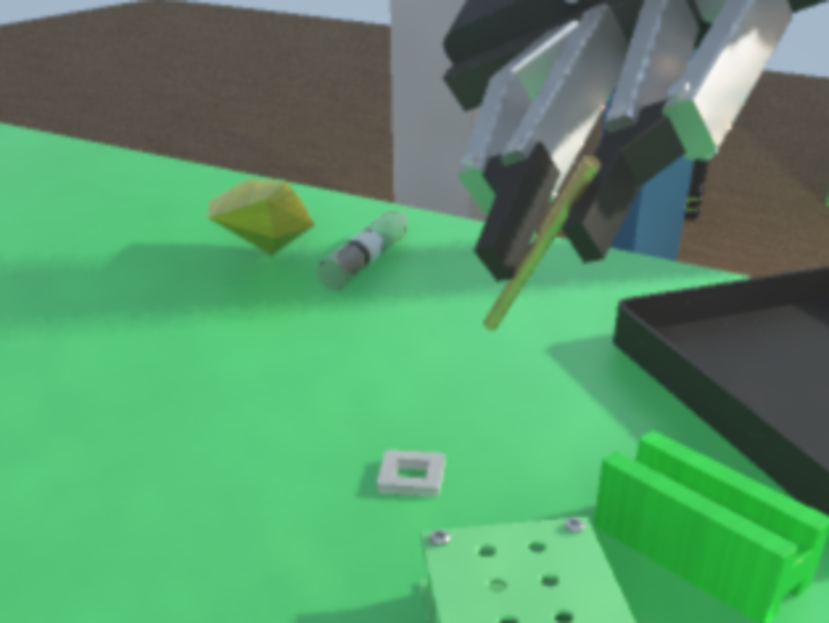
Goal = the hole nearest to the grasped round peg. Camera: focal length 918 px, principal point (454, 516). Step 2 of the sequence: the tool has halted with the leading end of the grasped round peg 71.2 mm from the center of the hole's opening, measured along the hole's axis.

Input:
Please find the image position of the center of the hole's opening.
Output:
(486, 550)
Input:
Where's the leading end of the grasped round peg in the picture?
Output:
(489, 325)
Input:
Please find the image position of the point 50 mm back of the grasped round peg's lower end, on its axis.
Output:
(591, 162)
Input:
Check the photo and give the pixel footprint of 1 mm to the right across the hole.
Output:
3.3
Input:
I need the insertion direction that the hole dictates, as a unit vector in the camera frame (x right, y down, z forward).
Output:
[-0.02, 0.80, 0.60]
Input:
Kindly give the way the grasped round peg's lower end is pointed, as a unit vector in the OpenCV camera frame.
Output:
[-0.42, 0.56, 0.72]
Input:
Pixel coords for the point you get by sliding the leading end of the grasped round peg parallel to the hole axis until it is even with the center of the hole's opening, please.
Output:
(479, 543)
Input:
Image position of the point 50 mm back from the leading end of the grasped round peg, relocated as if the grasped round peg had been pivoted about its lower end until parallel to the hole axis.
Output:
(498, 118)
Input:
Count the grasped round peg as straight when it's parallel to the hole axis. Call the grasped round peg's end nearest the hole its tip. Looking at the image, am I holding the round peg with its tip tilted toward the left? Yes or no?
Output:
Yes
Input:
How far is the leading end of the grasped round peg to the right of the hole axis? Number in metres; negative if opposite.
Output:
-0.0020
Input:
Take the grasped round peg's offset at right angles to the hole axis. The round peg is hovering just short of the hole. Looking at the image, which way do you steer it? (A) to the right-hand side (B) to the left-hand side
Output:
A
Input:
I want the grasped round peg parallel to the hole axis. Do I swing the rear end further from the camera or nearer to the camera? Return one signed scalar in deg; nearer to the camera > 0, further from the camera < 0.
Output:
-14
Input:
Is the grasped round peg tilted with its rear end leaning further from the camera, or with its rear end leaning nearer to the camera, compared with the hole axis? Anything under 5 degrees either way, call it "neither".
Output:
Nearer
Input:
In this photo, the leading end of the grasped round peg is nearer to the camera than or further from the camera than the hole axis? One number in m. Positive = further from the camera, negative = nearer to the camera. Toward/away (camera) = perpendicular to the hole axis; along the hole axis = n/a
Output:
0.0034
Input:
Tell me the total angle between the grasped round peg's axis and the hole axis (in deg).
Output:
28 degrees
